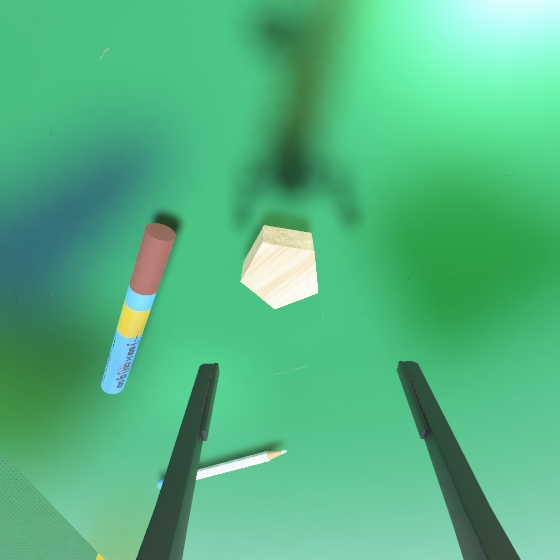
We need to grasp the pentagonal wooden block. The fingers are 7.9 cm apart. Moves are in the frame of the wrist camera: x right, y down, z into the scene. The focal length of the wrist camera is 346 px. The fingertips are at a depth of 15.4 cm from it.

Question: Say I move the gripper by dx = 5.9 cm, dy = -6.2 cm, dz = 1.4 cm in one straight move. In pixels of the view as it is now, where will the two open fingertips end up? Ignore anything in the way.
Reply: (346, 231) and (511, 229)

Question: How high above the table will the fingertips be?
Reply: 2.5 cm

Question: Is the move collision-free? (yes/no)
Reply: yes
